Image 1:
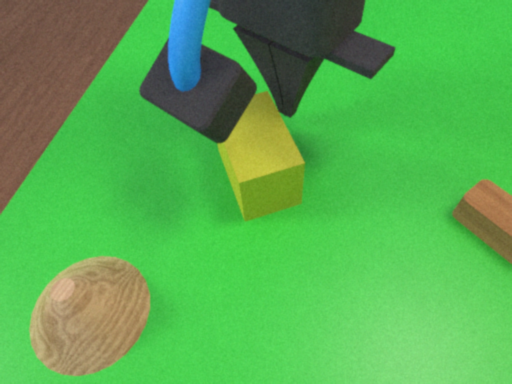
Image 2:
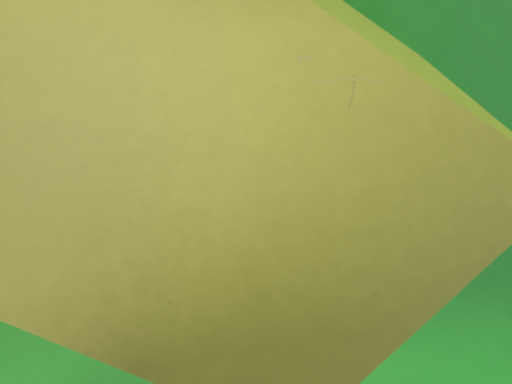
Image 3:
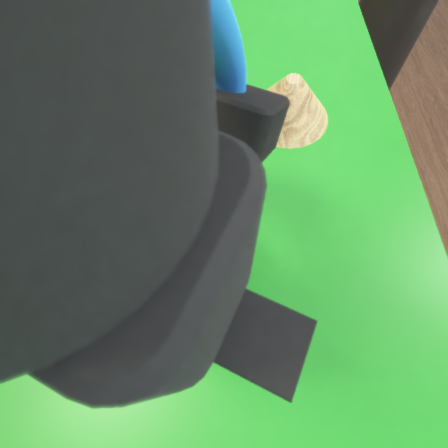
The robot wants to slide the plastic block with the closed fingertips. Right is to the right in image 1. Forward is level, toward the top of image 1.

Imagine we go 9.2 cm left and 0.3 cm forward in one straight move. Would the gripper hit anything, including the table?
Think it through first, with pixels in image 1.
Path of the gripper's tip: [287, 113] to [163, 115]
Height above the table: 1.2 cm to 1.2 cm
After 1.3 cm, a finger hits the plastic block at [267, 91].
Answer: Yes
